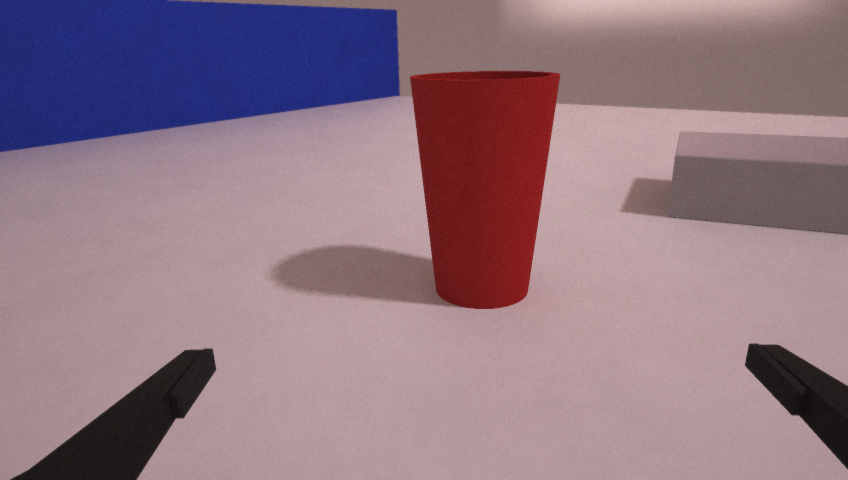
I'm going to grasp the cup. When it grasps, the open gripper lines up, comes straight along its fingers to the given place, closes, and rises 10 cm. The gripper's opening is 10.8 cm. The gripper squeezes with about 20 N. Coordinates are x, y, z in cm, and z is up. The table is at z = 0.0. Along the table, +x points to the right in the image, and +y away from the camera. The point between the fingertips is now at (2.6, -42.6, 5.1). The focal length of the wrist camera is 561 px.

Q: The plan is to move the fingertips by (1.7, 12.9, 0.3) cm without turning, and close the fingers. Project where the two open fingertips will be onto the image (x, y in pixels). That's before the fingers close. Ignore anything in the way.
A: (361, 187) and (620, 183)

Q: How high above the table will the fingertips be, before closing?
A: 5.4 cm

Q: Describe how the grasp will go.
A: It slips out as the fingers close.

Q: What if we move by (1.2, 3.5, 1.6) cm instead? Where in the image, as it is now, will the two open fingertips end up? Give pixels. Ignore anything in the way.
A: (302, 231) and (731, 224)

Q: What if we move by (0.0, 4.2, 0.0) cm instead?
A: (268, 277) and (662, 272)

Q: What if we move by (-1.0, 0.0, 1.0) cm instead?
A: (158, 315) and (703, 310)

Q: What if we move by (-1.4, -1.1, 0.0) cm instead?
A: (124, 389) and (703, 385)
